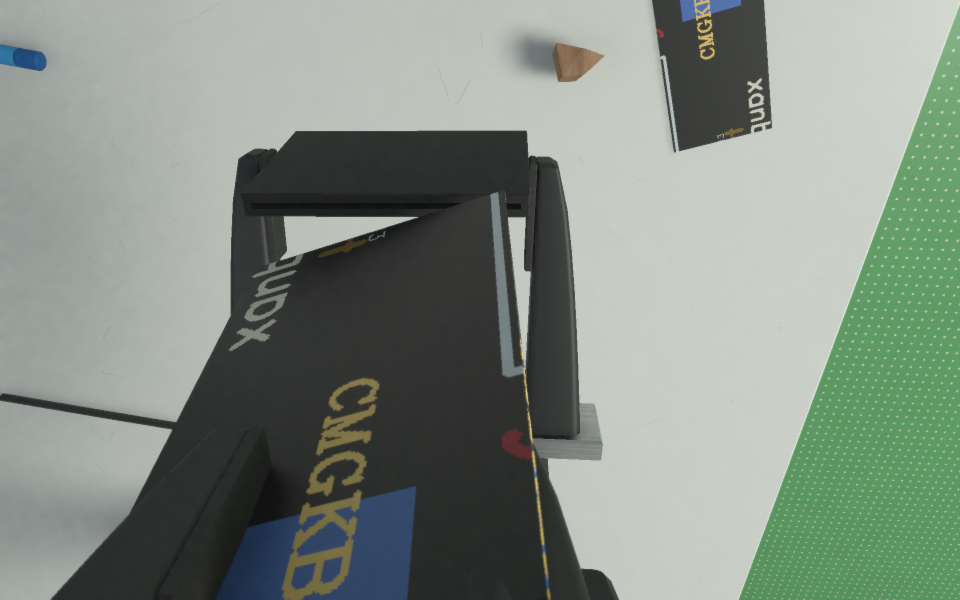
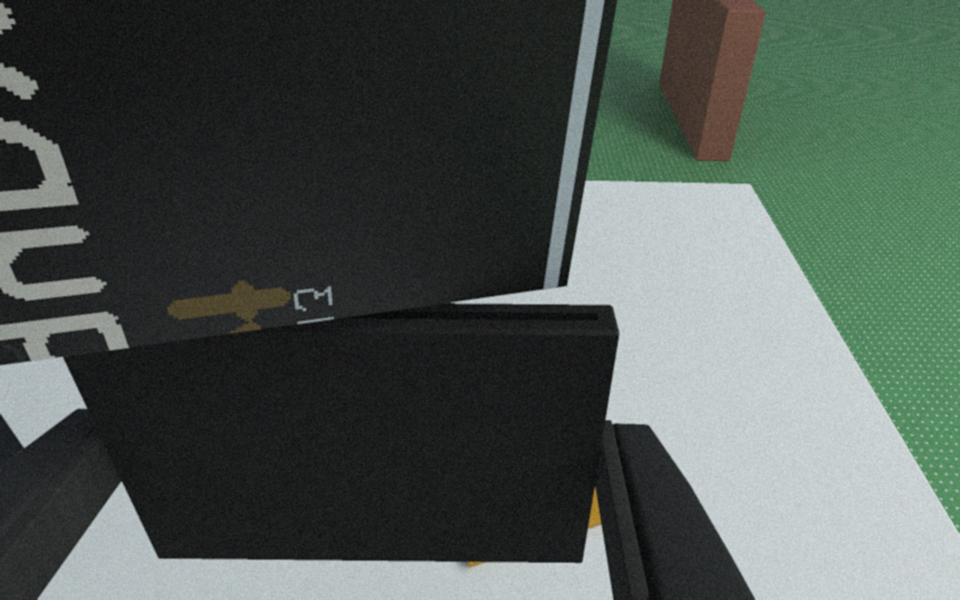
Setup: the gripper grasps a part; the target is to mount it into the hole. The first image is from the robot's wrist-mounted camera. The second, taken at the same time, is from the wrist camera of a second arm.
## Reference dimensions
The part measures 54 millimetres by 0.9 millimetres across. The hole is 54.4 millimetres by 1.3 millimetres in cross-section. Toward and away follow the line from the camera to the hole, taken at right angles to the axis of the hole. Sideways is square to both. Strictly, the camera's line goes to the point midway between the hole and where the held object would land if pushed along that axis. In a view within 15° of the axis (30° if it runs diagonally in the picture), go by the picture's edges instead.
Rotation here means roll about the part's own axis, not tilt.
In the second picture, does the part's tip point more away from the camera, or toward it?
Away
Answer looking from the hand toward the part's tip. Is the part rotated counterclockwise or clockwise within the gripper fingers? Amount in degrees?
Counterclockwise, 17.5 degrees
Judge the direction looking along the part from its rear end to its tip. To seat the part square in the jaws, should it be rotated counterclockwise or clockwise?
Clockwise
